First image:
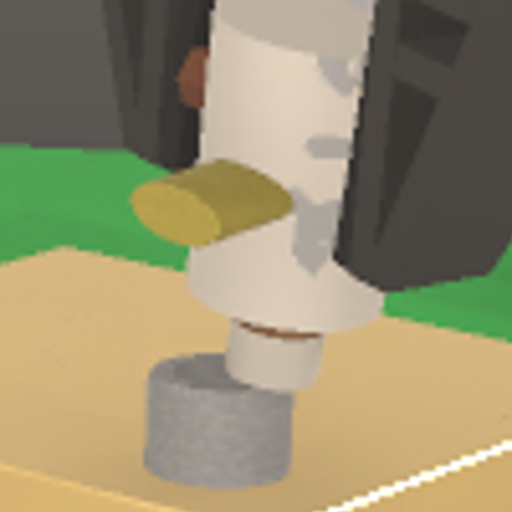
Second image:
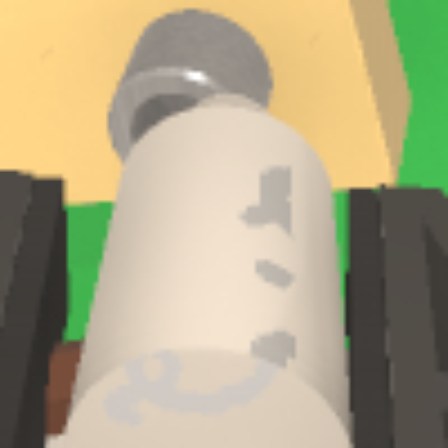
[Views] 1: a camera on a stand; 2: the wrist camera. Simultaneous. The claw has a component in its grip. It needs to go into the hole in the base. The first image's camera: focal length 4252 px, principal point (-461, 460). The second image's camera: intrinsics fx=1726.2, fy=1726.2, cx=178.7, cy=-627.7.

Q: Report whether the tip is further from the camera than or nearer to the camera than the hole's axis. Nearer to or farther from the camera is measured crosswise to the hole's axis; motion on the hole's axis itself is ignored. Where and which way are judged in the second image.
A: nearer

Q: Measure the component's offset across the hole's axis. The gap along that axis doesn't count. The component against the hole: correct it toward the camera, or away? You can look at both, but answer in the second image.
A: away

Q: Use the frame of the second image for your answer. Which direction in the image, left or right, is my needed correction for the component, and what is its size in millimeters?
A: Left, 3.4 mm

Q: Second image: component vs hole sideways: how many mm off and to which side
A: 3.4 mm, right

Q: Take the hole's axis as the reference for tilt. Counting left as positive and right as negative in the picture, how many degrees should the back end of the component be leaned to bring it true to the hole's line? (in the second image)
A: 9°
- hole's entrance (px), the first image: (221, 372)
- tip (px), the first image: (270, 372)
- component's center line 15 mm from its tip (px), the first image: (300, 192)
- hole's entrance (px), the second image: (178, 137)
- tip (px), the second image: (229, 134)
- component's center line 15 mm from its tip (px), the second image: (219, 288)
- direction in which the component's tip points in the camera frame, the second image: [0.07, -0.25, 0.97]
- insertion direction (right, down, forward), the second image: [0.24, -0.24, 0.94]
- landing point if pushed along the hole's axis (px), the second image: (231, 127)
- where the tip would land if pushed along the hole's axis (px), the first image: (270, 381)
